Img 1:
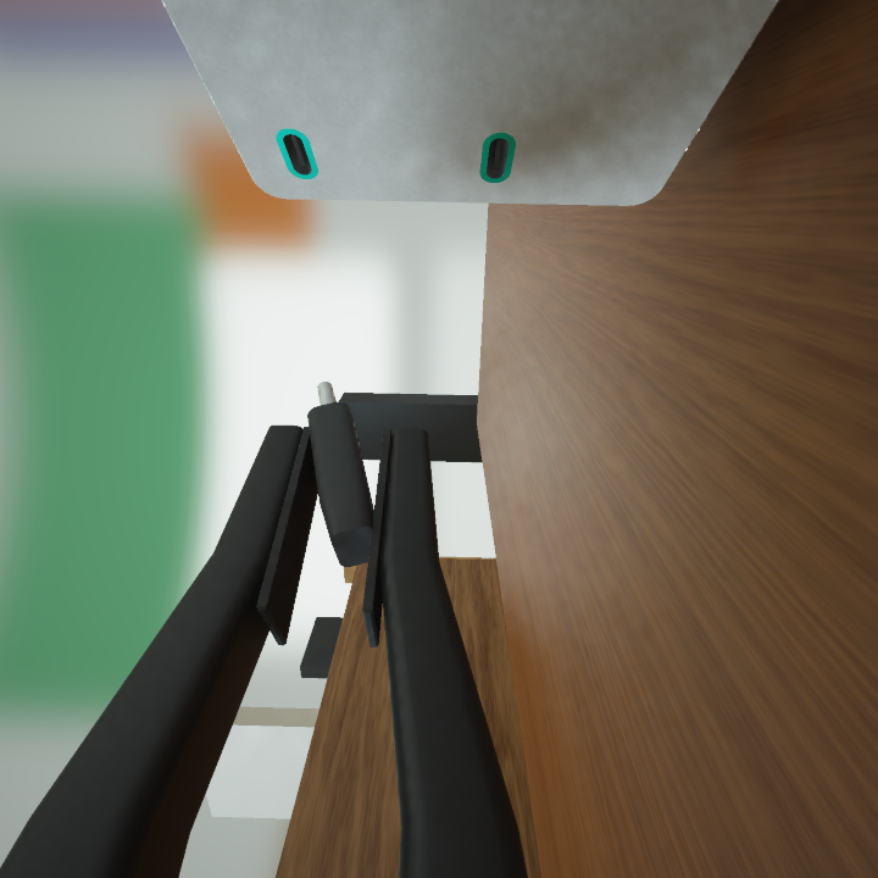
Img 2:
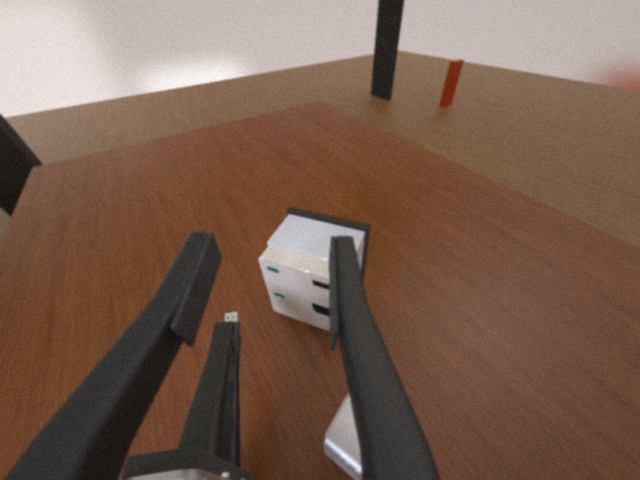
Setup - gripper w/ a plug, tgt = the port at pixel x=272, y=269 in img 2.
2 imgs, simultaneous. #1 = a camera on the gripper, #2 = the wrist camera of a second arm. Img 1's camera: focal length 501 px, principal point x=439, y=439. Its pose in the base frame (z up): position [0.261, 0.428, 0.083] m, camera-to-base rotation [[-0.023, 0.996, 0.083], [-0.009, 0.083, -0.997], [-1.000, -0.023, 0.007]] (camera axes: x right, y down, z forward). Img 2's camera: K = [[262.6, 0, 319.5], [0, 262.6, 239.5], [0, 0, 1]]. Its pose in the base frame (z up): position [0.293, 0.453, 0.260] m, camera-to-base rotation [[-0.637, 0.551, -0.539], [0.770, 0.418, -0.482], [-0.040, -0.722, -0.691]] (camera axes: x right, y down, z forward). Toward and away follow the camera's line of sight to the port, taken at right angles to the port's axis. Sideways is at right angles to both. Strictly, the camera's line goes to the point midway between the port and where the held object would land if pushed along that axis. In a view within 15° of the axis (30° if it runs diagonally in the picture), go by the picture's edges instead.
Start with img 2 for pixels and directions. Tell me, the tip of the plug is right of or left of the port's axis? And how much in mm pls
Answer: Left, 6.3 mm
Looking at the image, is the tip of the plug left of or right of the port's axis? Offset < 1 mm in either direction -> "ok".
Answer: Left
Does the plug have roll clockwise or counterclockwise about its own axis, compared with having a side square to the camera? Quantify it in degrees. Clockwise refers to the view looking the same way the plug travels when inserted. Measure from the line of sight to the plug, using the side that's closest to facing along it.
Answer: Unclear from this view: somewhere between 2° clockwise and 36° counterclockwise. A closer look or another angle would help.
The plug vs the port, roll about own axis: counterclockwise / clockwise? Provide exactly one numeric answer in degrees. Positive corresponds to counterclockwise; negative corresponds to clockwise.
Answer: -1
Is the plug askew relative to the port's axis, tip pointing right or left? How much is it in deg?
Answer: Left, 35°
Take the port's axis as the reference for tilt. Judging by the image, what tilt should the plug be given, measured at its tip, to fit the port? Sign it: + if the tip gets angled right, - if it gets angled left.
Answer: 35°
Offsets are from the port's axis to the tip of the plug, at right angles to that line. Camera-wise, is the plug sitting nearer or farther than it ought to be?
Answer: farther
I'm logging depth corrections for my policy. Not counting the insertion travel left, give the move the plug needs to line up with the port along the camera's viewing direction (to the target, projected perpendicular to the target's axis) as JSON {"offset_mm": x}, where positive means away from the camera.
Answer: {"offset_mm": -10.4}
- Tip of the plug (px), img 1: x=328, y=398
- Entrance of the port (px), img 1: x=298, y=155
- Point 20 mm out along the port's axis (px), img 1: x=287, y=261
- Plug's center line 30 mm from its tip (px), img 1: x=355, y=543
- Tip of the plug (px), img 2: x=231, y=312
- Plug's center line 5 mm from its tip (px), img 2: x=231, y=320
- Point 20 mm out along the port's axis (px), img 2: x=258, y=290
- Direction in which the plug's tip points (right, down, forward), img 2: [-0.15, -0.86, 0.49]
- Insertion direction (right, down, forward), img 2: [0.38, -0.65, 0.66]
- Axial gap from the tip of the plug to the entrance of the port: 39.7 mm
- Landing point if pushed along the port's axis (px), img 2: x=262, y=270
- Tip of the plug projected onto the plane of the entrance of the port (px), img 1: x=343, y=199
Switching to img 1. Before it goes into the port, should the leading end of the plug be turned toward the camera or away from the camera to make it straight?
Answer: toward
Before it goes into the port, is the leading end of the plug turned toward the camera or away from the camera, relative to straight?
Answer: away
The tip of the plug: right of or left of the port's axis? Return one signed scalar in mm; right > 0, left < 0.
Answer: 8.4
